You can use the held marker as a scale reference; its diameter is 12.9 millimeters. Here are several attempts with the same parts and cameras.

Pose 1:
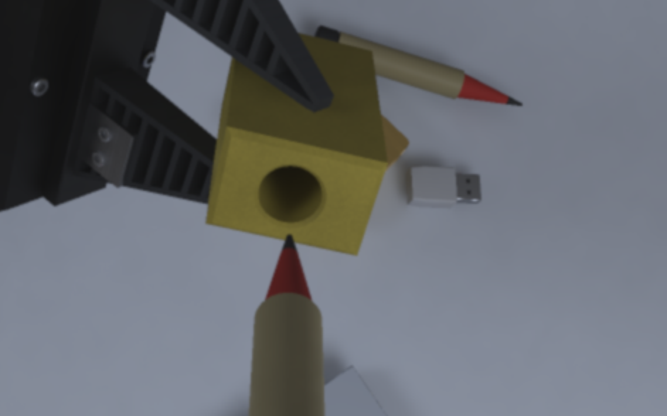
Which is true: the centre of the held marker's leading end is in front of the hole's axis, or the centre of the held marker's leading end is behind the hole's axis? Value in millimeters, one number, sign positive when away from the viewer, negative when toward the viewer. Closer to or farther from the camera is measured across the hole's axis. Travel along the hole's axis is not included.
0.0
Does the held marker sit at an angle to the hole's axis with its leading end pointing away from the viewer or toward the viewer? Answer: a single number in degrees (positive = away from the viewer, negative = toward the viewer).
0
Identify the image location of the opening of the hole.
(290, 196)
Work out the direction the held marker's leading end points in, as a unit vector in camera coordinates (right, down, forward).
[-0.01, -0.63, 0.77]

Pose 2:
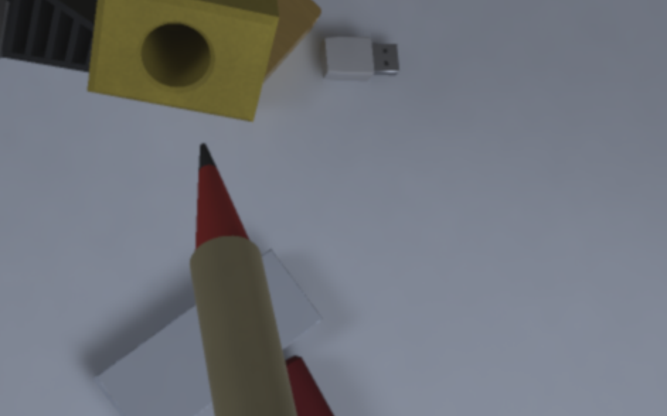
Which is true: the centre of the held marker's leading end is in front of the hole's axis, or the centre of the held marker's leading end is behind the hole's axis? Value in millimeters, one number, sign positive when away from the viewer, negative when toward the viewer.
+4.6
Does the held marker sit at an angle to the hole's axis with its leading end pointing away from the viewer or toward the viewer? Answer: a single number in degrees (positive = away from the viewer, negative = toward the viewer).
-9
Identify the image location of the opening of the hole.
(175, 58)
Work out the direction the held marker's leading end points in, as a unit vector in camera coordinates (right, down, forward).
[-0.19, -0.81, 0.56]

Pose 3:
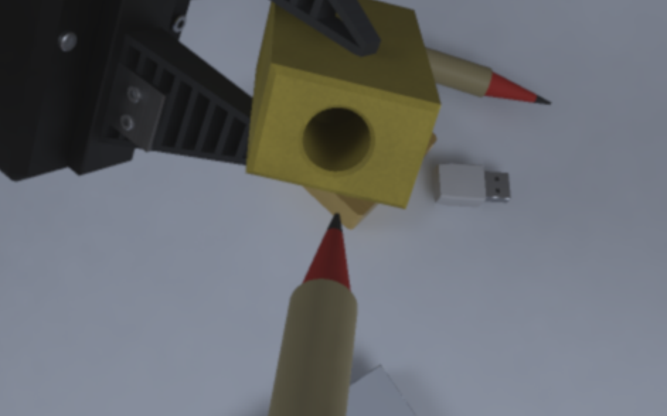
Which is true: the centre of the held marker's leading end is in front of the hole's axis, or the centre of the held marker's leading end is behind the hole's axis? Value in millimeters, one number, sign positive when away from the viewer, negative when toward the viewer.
+11.1
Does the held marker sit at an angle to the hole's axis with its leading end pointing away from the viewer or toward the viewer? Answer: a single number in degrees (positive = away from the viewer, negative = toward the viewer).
-6
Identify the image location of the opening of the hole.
(336, 141)
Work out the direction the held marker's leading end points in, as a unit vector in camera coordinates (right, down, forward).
[0.10, -0.68, 0.73]

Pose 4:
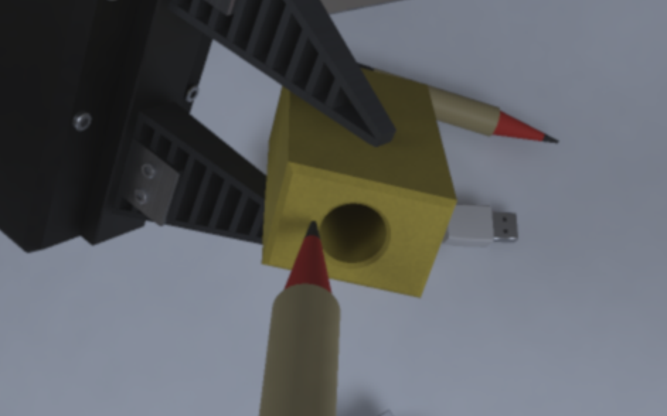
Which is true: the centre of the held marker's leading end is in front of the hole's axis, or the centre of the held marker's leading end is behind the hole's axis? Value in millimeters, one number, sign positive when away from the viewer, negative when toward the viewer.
-3.7
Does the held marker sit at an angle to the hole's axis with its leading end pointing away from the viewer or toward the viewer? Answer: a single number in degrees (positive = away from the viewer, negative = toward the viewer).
-4
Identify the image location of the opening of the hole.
(352, 235)
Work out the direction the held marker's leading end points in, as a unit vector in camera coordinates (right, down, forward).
[0.05, -0.66, 0.75]

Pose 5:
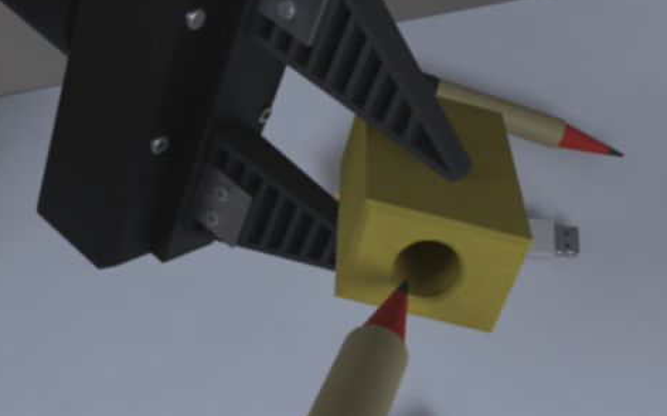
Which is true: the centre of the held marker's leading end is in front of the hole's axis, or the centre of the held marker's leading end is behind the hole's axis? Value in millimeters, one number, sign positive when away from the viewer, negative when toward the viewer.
+2.2
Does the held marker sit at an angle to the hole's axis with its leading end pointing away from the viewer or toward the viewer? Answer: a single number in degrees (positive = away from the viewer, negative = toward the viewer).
+7
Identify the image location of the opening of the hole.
(426, 271)
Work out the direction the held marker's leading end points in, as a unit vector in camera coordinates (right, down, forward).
[0.27, -0.53, 0.81]

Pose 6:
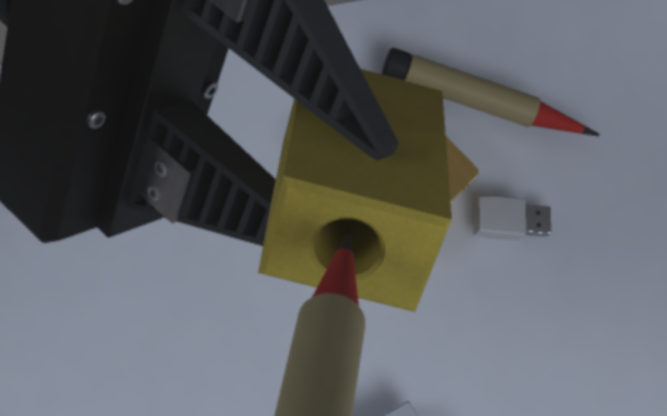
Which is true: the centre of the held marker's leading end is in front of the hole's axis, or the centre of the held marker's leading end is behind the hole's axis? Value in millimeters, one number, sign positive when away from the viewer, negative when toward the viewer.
-3.7
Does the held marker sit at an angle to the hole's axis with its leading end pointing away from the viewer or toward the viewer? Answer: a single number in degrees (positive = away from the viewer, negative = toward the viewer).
0
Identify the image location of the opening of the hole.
(347, 249)
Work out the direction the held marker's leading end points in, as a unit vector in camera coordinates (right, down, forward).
[0.13, -0.63, 0.76]

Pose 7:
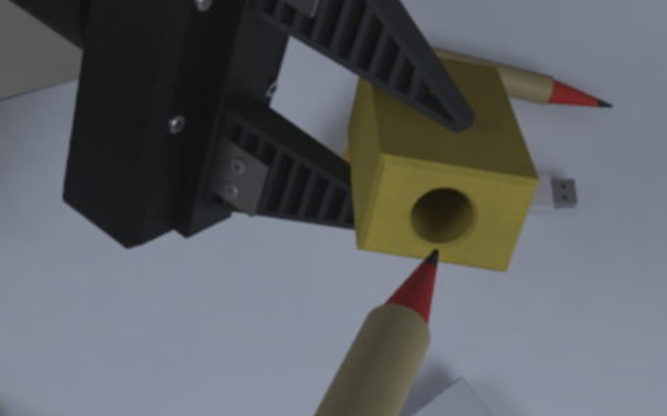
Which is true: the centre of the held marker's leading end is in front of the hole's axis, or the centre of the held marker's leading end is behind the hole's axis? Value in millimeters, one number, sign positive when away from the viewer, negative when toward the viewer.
-5.2
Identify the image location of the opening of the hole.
(442, 218)
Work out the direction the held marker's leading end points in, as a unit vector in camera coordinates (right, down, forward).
[0.33, -0.59, 0.73]
